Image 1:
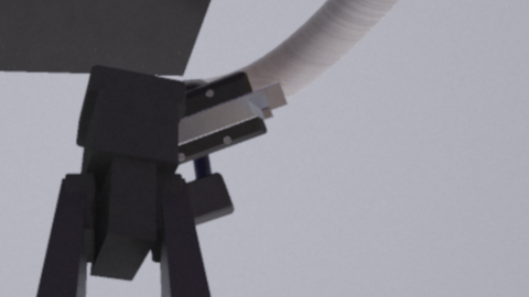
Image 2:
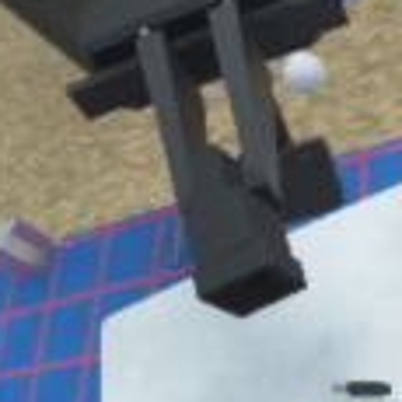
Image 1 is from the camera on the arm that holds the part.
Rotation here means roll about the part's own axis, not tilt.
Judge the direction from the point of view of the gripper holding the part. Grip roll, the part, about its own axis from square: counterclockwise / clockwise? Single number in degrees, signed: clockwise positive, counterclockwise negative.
12
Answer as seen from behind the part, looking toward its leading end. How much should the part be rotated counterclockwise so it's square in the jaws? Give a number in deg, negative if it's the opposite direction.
12
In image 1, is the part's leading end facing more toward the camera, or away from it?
Away
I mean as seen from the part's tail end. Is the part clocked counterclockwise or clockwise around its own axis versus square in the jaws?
Clockwise
